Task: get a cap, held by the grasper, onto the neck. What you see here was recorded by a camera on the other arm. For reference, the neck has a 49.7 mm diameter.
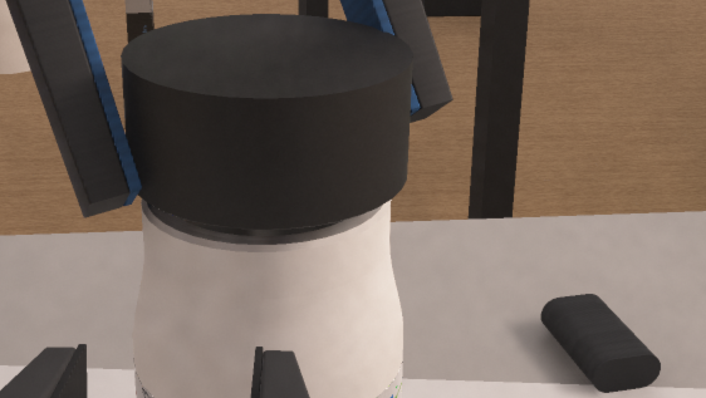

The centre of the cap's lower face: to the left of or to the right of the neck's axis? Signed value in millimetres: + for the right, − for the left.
+0.5
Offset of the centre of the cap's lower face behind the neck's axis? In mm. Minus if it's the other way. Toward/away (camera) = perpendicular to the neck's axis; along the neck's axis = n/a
+0.2
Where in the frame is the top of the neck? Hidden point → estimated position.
[266, 190]
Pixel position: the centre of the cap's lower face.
[269, 169]
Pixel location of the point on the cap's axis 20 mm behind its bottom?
[268, 72]
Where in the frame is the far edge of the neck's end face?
[266, 146]
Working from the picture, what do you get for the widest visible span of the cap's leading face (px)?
278 px
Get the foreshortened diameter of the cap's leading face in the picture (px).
109 px
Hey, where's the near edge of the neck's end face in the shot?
[267, 244]
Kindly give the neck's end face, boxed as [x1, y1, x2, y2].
[146, 146, 385, 244]
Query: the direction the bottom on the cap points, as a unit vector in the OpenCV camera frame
[-0.02, 0.92, 0.38]
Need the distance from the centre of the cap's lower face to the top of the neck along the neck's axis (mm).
4.6 mm
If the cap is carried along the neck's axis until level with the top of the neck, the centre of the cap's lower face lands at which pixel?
[269, 190]
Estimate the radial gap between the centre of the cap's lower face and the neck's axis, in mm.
0.5 mm
